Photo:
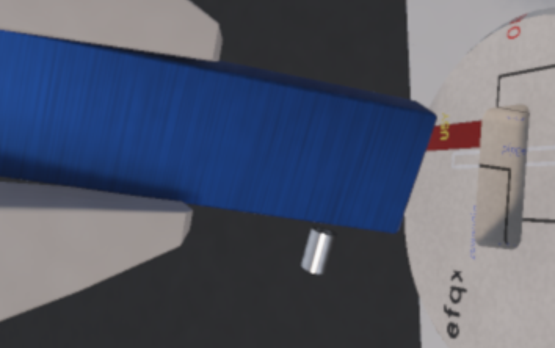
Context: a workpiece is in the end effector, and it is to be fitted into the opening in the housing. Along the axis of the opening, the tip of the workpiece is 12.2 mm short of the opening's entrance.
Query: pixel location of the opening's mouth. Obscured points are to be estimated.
(500, 176)
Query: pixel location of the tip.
(409, 167)
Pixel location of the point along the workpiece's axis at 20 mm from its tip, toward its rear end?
(260, 141)
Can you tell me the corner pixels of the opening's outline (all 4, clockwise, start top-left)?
(482, 109), (530, 102), (520, 250), (473, 245)
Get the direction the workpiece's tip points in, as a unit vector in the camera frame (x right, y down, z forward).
[0.94, 0.16, 0.29]
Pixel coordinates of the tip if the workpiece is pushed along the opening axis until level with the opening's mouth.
(485, 178)
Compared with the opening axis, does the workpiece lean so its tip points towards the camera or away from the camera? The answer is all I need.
Towards
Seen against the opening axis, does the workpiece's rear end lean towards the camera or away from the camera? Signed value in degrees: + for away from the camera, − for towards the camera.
6
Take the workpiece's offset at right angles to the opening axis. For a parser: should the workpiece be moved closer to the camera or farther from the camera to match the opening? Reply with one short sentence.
It should be moved closer to the camera.
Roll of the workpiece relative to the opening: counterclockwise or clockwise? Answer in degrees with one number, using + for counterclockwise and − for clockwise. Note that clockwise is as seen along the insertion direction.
-24
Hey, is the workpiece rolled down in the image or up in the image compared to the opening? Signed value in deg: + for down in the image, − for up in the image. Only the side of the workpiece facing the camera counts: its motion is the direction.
24
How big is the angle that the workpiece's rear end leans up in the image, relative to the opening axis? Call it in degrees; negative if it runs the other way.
2
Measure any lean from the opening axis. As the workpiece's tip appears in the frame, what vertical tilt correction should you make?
Tip tilted up
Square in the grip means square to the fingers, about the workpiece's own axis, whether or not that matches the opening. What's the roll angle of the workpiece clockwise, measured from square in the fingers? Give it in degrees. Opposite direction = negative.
8
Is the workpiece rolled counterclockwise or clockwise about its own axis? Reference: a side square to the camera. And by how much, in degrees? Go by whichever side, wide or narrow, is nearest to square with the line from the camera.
17° clockwise
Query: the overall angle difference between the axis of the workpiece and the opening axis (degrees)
6
